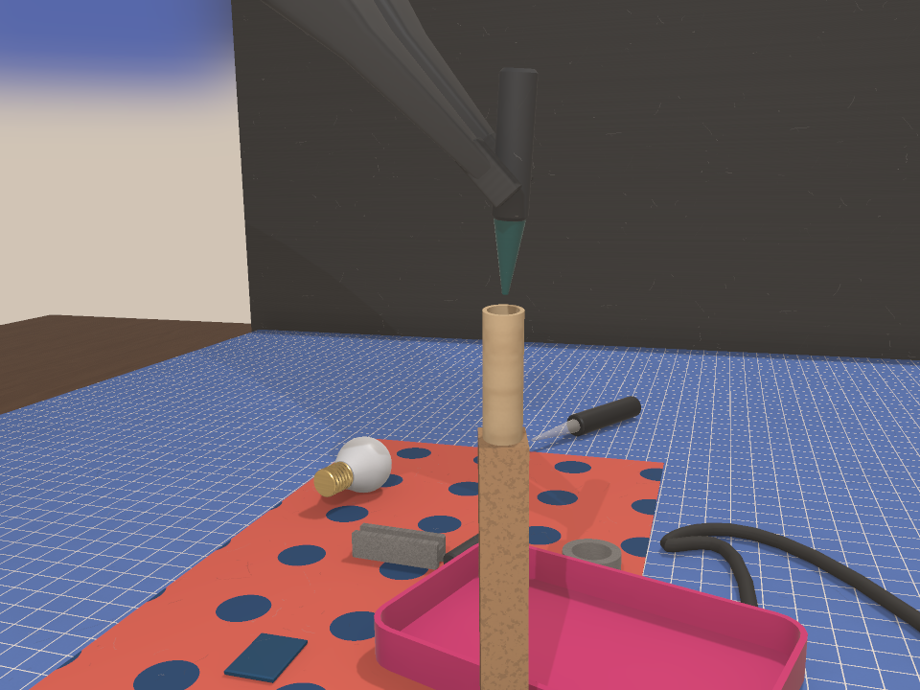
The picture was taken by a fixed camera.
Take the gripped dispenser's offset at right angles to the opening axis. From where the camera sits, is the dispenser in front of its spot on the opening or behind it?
in front
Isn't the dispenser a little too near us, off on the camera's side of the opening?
Yes
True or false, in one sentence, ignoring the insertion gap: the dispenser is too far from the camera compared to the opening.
False, it is not too far from the camera.
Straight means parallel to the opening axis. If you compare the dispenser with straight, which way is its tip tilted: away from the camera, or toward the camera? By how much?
Toward the camera, 2 degrees
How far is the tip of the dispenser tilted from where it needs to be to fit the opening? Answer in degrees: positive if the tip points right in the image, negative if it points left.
-3°
